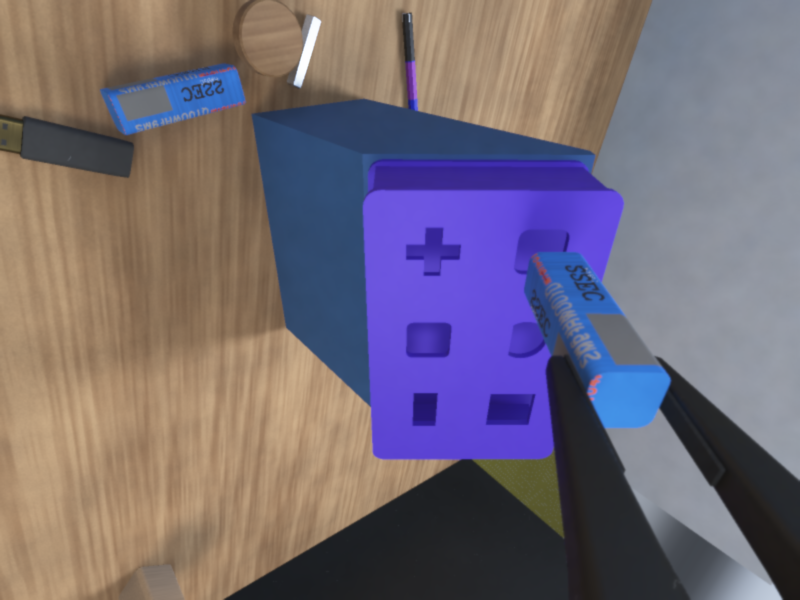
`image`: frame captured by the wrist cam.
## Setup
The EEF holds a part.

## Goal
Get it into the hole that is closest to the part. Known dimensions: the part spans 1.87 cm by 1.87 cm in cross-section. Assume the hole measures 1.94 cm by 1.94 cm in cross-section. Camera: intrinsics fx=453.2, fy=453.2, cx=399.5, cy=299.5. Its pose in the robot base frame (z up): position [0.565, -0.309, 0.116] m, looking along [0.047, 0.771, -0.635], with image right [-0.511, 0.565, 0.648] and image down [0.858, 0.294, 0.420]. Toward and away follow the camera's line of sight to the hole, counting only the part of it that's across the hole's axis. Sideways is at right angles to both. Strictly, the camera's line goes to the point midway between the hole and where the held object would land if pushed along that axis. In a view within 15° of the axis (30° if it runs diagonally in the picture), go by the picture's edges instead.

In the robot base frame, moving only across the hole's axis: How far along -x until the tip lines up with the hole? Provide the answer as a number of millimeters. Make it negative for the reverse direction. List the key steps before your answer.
Move right ≈ 0.5 mm, along [-0.85, 0.09, 0.52]
Move farther from the camera ≈ 0.9 mm, along [0.32, 0.87, 0.37]
x: 0.5 × -0.85 + 0.9 × 0.32 = -0.1 mm
=> 0.1

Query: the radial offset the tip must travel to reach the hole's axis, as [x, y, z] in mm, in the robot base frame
[-0.2, 0.8, 0.6]

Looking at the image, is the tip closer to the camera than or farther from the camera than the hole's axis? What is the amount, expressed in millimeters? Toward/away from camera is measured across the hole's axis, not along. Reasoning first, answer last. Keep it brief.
Tip at (552, 275), hole at (541, 252)
Gap along the axis ≈ 18.3 mm
Pushed straight in, it lands at (539, 251)
Its miss has a component of 1.9 px closer to the camera
Scale that way ≈ 2.2 px/mm
Offset = 1.9 / 2.2 = 0.9 mm
=> 0.9 mm closer

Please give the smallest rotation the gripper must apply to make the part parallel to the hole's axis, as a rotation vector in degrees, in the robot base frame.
[0, -1, 0]

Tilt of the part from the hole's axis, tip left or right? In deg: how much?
1 deg right

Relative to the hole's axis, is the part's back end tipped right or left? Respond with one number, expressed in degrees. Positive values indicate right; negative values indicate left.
-1

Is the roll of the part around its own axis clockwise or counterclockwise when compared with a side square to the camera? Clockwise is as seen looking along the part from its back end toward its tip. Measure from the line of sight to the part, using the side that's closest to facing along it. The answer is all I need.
clockwise

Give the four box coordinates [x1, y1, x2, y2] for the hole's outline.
[512, 229, 571, 274]

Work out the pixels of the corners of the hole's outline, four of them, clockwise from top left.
(520, 229), (571, 229), (561, 274), (512, 274)

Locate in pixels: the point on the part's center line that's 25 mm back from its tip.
(576, 317)

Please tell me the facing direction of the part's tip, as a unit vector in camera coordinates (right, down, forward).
[0.00, -0.55, 0.83]

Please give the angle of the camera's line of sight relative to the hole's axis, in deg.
32

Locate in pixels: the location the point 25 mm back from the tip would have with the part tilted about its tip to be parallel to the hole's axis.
(576, 316)
